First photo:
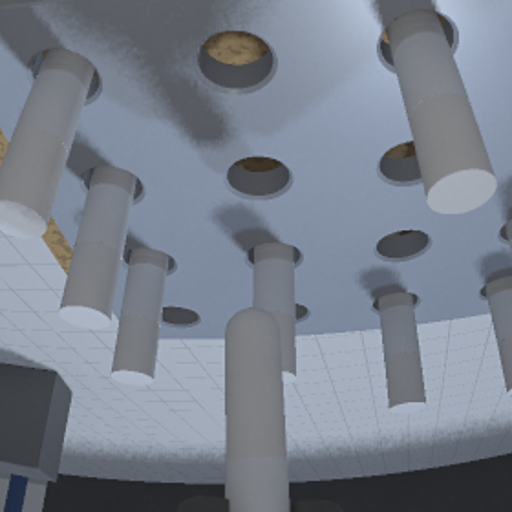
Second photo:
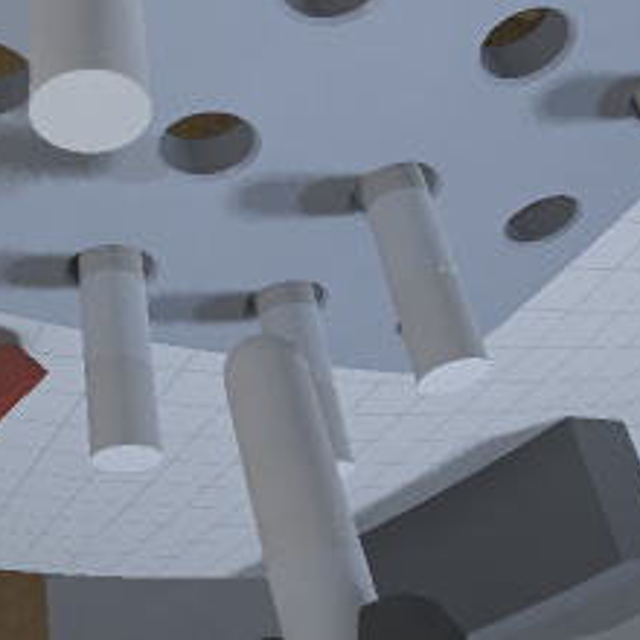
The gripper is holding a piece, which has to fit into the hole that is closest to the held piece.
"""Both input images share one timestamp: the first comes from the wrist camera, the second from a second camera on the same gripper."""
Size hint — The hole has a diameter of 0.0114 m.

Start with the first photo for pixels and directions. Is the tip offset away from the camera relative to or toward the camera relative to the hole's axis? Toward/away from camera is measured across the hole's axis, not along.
away
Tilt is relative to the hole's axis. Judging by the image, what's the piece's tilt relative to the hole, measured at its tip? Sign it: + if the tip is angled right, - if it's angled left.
-3°
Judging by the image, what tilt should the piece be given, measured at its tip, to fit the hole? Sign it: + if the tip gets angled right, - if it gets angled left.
3°
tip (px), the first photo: [251, 310]
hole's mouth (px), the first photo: [258, 179]
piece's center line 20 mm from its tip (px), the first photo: [255, 429]
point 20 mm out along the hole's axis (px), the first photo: [256, 275]
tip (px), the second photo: [257, 340]
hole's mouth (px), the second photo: [207, 148]
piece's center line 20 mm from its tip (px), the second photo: [302, 514]
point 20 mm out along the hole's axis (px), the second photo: [230, 291]
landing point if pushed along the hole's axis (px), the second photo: [224, 159]
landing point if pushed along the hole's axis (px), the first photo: [254, 189]
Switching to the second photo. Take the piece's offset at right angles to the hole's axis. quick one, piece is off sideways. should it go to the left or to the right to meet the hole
to the left
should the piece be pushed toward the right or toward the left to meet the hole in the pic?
toward the left
